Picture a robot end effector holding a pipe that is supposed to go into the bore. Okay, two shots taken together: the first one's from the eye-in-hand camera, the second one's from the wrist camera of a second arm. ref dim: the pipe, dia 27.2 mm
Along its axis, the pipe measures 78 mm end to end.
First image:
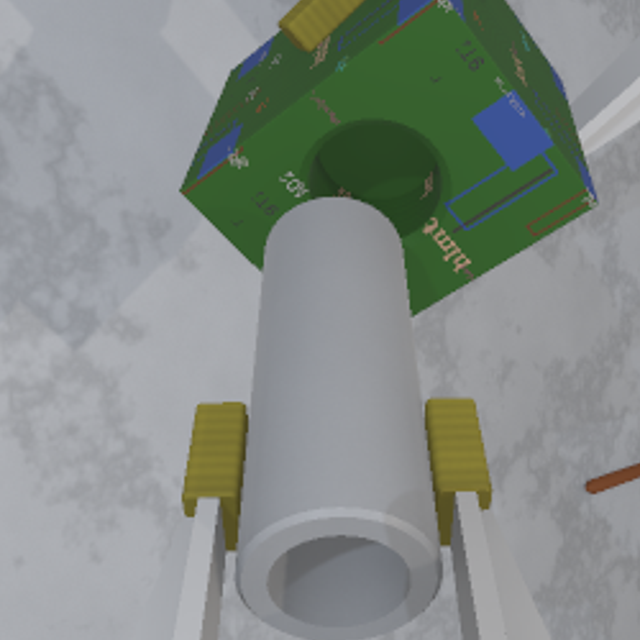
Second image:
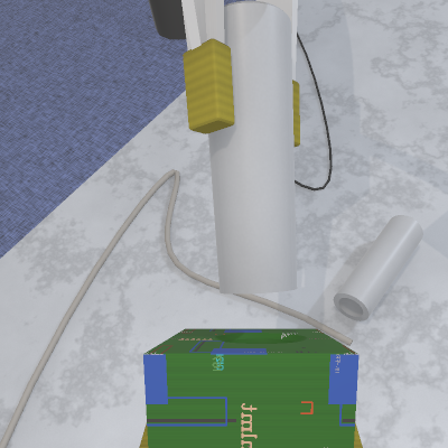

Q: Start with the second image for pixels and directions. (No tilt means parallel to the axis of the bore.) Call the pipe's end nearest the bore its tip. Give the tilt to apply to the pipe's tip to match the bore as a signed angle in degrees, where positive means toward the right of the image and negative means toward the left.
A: -3.0°

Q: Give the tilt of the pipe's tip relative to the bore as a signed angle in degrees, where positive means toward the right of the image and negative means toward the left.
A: +3.0°

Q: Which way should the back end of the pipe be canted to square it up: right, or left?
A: It should be canted right.

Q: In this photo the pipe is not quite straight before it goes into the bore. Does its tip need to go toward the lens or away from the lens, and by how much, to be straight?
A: Toward the lens, 3.9°

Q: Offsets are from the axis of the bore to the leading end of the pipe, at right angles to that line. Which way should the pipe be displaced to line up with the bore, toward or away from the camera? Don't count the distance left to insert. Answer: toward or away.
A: toward

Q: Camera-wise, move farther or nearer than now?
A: Nearer

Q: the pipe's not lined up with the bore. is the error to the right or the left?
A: to the left
